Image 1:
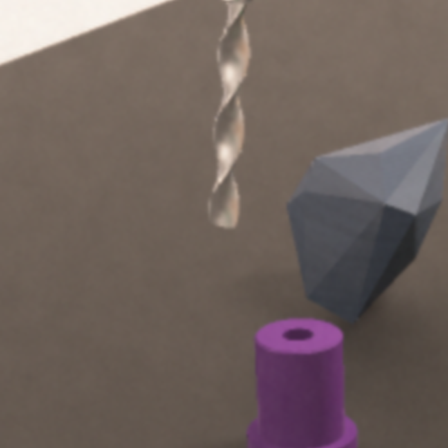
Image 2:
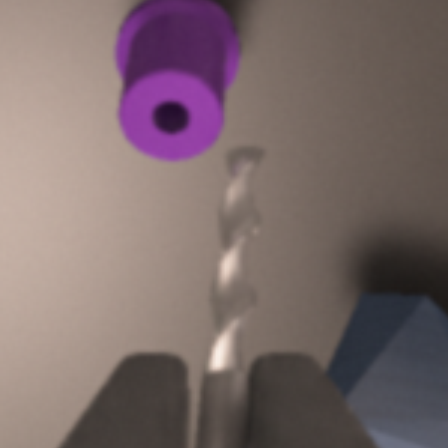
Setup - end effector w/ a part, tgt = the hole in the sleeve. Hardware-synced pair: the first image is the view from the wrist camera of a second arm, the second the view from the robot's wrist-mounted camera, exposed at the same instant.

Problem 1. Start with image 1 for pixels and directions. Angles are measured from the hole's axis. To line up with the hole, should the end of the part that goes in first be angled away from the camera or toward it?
away
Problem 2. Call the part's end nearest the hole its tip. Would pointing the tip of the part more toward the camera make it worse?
Yes
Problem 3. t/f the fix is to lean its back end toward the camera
true
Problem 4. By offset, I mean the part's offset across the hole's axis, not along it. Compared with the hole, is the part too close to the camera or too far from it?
Too far
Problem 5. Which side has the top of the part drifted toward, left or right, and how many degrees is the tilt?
Right, 6°
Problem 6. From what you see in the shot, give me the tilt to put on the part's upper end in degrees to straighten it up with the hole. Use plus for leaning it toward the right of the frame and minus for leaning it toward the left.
-6°
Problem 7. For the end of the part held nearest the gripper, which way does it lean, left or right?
right
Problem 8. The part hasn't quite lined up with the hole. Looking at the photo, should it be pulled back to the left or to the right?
It should be pulled back to the right.
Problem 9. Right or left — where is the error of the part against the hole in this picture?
Left
